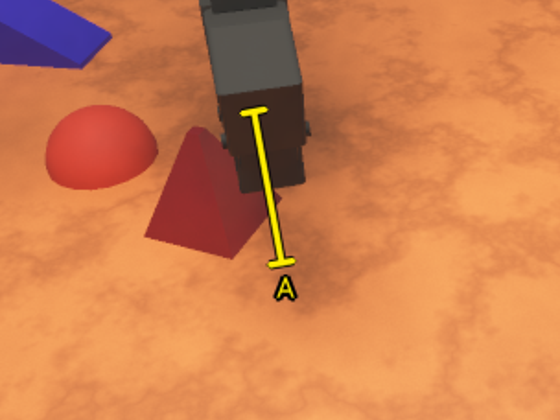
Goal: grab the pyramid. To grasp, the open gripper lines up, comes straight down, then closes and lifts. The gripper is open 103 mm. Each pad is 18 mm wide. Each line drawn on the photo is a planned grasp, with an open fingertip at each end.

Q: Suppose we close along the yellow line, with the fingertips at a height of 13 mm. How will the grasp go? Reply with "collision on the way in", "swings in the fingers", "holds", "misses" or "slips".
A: slips
